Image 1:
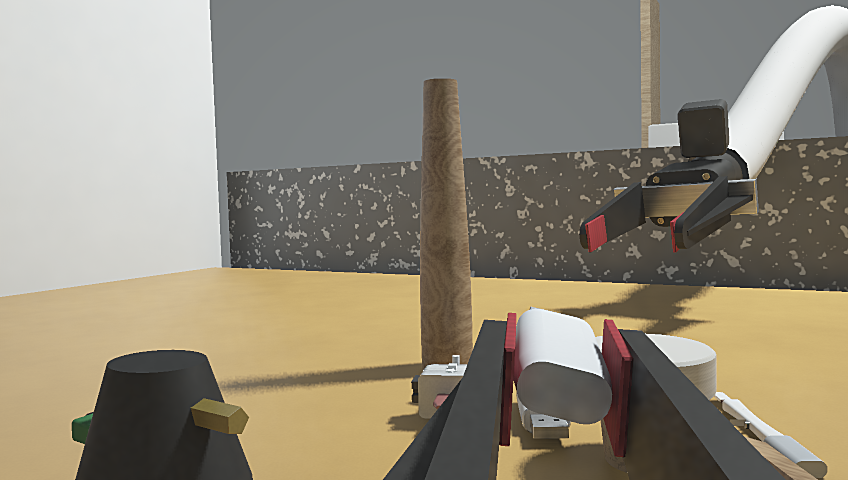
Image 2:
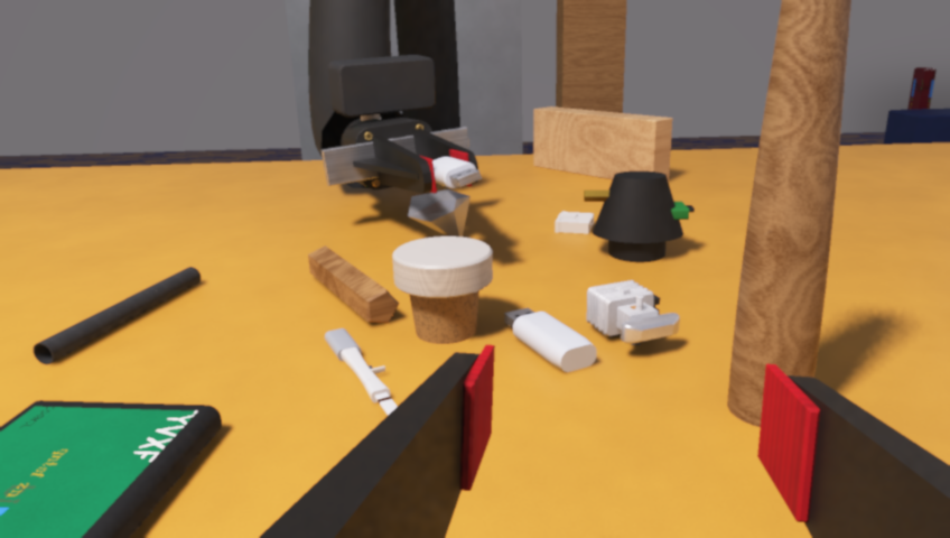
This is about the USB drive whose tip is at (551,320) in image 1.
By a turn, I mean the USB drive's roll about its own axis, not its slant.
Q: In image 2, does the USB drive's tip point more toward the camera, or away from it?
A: Toward
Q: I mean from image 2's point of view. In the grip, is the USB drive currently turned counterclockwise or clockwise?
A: Counterclockwise
